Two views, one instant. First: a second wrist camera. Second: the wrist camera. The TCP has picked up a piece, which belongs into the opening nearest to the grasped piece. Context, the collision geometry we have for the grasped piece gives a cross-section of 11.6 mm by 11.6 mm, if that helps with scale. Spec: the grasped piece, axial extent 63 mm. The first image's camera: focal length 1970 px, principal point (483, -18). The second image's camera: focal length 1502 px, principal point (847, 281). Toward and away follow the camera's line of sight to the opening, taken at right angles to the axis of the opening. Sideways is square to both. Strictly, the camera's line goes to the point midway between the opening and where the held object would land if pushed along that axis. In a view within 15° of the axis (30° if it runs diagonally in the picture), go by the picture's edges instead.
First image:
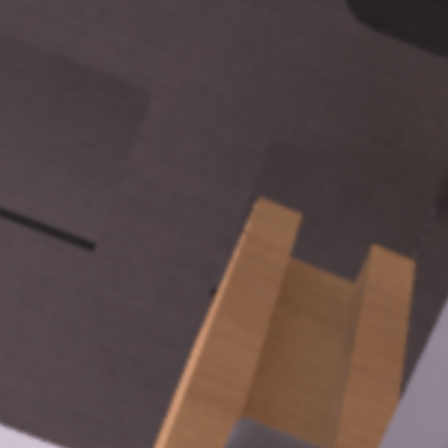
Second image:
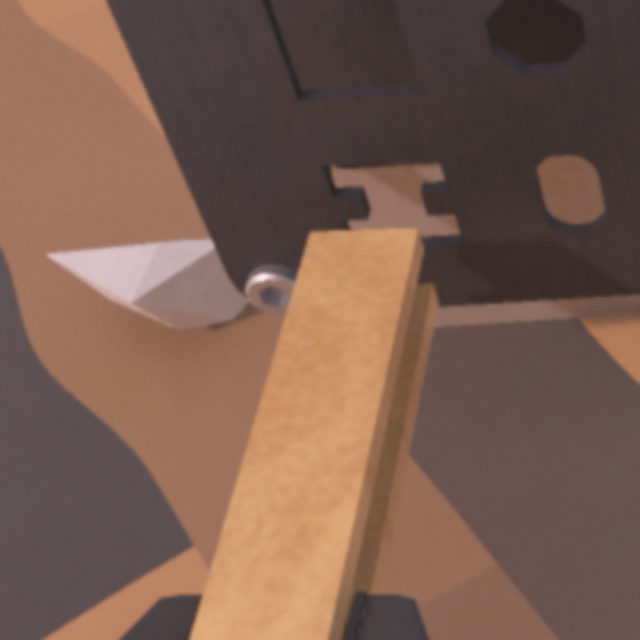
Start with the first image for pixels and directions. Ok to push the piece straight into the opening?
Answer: Yes. It's lined up and straight, so guide it straight in.
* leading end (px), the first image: (305, 302)
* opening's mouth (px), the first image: (323, 249)
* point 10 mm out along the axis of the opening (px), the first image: (311, 296)
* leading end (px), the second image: (376, 268)
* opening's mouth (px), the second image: (394, 206)
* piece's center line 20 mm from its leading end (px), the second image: (343, 404)
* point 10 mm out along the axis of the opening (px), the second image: (380, 265)
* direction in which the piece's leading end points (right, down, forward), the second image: [-0.06, -0.69, 0.72]
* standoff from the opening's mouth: 10.8 mm
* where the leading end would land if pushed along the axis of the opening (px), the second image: (391, 204)
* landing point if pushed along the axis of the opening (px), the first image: (318, 250)
